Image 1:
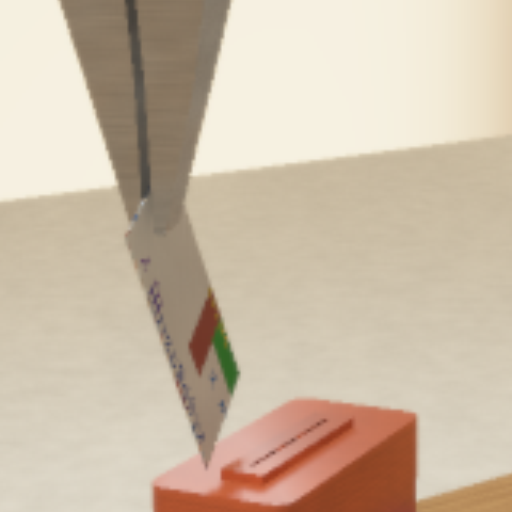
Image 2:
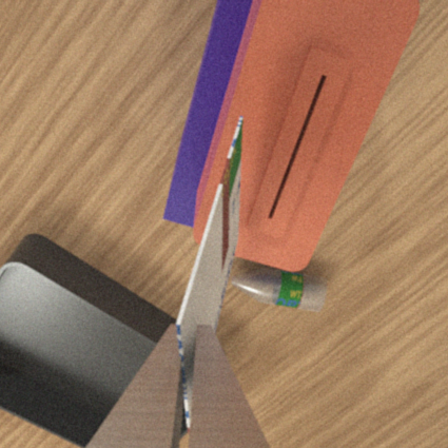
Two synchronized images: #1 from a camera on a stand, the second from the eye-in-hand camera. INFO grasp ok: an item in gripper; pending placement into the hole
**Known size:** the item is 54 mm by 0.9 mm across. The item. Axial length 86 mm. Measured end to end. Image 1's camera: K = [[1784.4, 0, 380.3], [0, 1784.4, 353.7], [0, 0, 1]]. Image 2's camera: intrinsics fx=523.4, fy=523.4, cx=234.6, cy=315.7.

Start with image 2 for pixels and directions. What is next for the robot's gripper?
Tilt the item's rear end 15.5 degrees to the right and 14.6 degrees nearer to the camera, pivoting on its tip. Turn it 15.2 degrees clockwise, as seen from its rear end. Shift the item 22.4 mm to the right and 2.8 mm nearer to the camera. Then guide it straight in.
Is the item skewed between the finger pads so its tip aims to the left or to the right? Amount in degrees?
10.4 degrees right
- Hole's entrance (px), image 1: (290, 441)
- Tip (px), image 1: (223, 419)
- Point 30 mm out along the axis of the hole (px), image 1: (289, 355)
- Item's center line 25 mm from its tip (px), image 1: (202, 357)
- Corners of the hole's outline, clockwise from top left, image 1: (249, 465), (323, 419), (327, 420), (254, 465)
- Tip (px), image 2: (239, 184)
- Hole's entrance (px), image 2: (295, 152)
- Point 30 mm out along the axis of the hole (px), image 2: (306, 179)
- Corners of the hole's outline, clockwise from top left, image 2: (321, 76), (326, 77), (272, 218), (268, 216)
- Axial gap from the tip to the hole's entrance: 9.8 mm
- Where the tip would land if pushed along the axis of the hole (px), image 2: (238, 175)
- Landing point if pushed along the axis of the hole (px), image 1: (224, 447)
